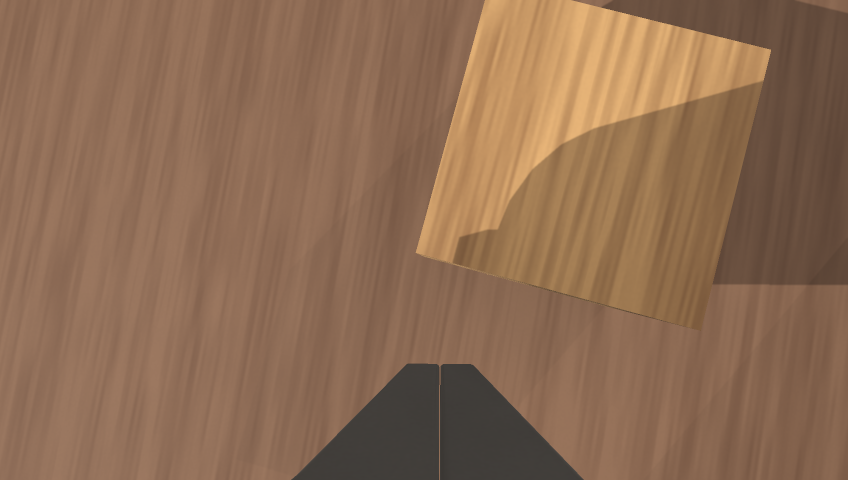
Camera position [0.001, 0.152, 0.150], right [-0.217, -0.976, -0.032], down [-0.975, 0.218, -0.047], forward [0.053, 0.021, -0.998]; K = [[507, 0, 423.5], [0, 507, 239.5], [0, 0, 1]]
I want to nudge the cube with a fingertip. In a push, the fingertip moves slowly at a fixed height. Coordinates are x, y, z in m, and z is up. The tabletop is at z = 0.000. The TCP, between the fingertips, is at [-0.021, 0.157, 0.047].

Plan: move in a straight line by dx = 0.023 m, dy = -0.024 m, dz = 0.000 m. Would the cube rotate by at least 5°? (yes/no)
no
